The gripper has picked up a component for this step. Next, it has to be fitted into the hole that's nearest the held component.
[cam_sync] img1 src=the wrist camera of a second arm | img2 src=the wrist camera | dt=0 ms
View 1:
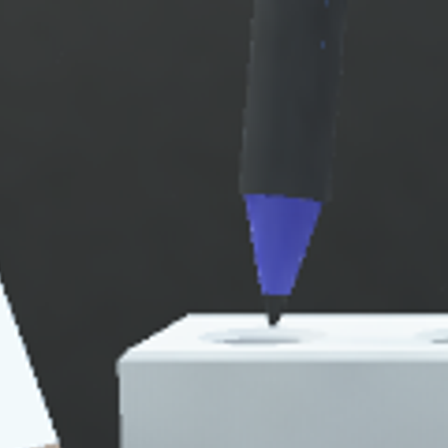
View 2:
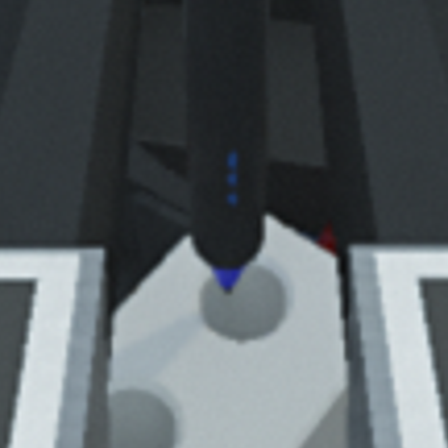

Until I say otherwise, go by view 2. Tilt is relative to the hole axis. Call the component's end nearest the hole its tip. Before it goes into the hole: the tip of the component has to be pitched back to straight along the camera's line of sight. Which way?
Toward the lens
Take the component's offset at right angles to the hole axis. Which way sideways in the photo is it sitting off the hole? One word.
left
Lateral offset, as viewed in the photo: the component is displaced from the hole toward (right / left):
Left
